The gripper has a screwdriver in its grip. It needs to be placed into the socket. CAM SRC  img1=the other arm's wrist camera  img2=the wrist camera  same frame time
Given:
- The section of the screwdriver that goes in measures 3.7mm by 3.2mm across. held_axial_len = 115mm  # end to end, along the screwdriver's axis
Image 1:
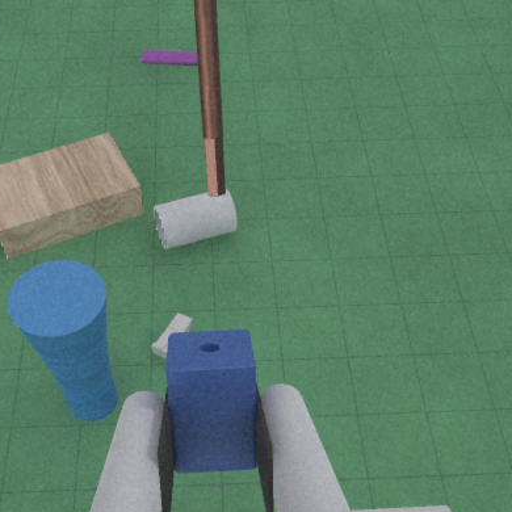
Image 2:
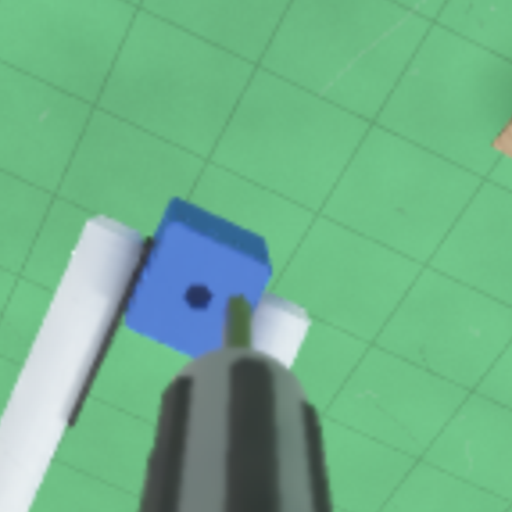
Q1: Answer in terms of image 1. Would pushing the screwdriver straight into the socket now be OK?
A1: No. Turn the screwdriver 4.8 degrees clockwise, as seen from its tail end. Move the screwdriver 3 mm left and 6 mm towards the camera. Then guide it straight in.
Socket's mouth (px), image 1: [209, 347]
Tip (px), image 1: [216, 194]
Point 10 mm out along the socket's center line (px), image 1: [207, 300]
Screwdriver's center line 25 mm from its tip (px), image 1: [207, 41]
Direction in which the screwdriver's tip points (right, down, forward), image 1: [0.06, 0.86, 0.51]
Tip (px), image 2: [237, 306]
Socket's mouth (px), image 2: [198, 297]
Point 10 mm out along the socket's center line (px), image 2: [198, 311]
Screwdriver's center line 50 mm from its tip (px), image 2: [235, 412]
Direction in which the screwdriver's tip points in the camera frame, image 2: [0.01, -0.36, 0.93]
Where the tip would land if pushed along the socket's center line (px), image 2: [232, 266]
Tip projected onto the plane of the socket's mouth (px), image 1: [222, 334]
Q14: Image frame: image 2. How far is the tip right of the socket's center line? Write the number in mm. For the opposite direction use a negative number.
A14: 5
